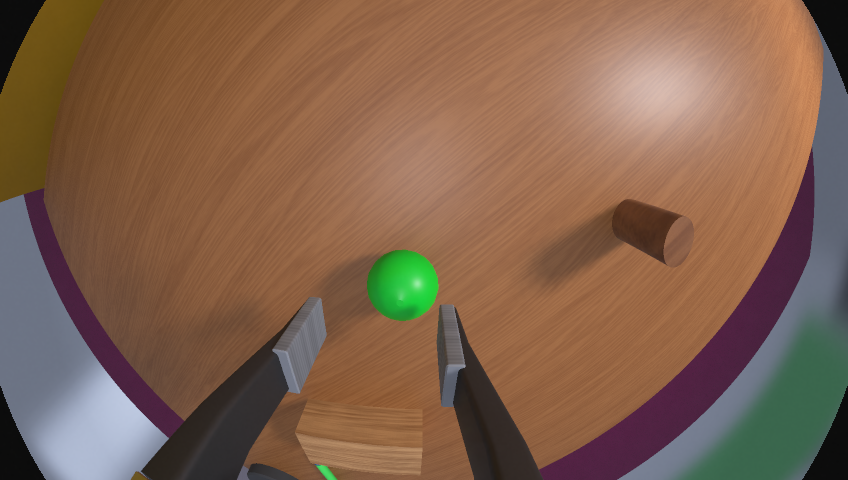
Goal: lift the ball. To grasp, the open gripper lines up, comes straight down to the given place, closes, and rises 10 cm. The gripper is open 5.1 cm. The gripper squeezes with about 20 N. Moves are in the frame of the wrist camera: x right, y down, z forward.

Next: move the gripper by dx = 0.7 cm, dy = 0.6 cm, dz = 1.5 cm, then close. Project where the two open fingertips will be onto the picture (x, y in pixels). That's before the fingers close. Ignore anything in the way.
(348, 321) and (450, 326)

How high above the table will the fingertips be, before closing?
3.3 cm

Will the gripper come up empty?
Yes.

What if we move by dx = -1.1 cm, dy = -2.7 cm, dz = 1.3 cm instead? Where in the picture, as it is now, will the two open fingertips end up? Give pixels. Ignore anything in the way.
(310, 255) and (413, 259)

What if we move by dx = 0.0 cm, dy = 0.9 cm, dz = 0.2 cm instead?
(327, 333) and (437, 340)

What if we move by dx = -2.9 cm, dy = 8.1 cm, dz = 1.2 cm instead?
(301, 432) and (384, 444)

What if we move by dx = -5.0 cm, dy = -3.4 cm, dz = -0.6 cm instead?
(225, 241) and (318, 246)

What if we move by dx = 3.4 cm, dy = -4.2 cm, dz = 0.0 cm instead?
(398, 222) and (515, 227)

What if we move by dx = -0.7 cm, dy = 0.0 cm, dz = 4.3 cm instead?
(338, 298) and (423, 302)

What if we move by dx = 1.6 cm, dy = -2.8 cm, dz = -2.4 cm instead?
(341, 260) and (489, 266)
